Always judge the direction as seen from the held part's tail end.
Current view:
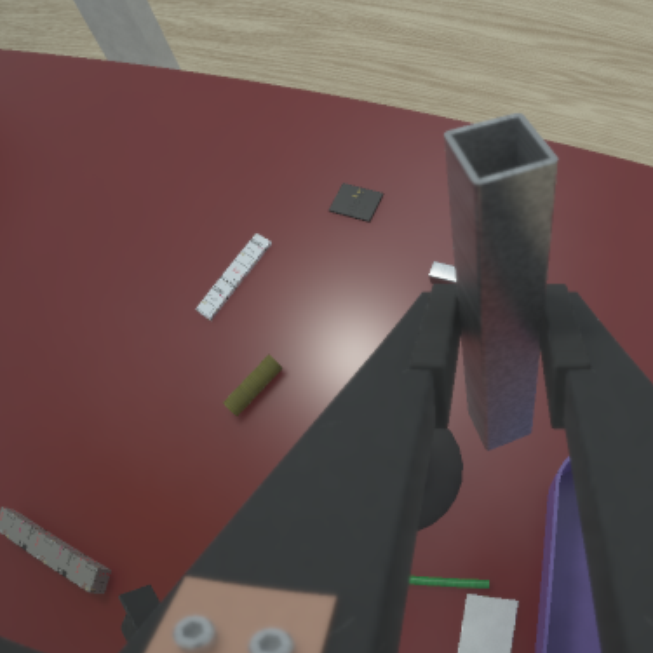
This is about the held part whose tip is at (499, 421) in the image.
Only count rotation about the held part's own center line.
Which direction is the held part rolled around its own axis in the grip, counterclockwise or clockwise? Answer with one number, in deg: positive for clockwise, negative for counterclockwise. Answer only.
-24
